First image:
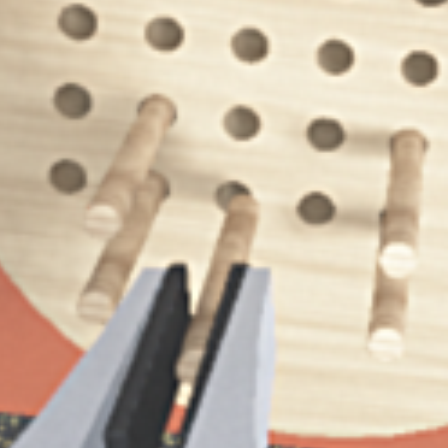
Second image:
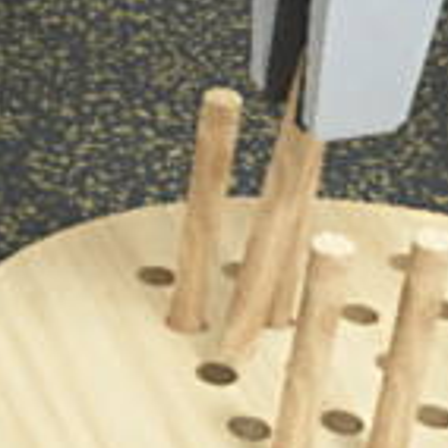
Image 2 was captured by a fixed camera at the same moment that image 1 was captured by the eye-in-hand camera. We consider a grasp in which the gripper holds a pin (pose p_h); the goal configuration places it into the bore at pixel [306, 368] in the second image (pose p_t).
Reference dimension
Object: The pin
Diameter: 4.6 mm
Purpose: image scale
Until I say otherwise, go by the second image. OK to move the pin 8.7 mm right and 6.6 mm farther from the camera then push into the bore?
Not yet. Tilt the pin's rear end 5° left, pivoting on its tip. Then make that move, and slide it straight in.
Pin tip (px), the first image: [244, 208]
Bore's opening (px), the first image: [241, 123]
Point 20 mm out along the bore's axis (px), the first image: [218, 188]
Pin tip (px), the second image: [235, 352]
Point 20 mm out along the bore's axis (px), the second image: [334, 230]
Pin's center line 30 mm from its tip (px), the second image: [298, 138]
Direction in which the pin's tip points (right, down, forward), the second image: [-0.15, 0.85, 0.51]
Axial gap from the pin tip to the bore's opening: 4.5 mm
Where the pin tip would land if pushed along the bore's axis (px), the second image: [230, 383]
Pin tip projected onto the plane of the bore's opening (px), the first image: [249, 193]
